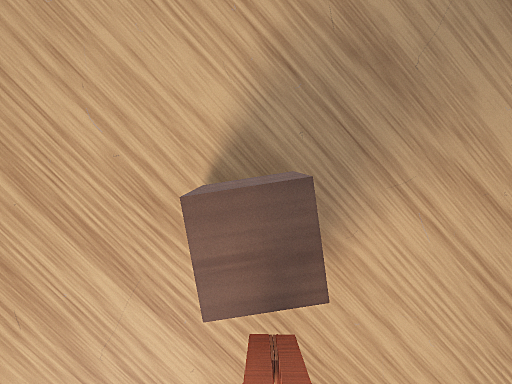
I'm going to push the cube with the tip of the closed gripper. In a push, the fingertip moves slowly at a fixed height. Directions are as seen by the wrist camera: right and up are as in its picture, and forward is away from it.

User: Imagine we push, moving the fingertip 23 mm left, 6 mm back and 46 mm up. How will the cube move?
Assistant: It slides, and turns clockwise by about 25° (seen from above).

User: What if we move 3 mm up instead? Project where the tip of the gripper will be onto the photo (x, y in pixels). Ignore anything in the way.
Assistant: (271, 339)

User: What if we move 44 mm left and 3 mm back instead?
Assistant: (174, 347)

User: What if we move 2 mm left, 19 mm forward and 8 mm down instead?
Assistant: (265, 341)

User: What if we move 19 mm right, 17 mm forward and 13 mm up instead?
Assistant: (306, 302)

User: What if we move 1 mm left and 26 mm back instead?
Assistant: (273, 382)

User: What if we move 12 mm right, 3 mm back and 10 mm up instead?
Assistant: (298, 327)

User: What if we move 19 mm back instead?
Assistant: (274, 371)
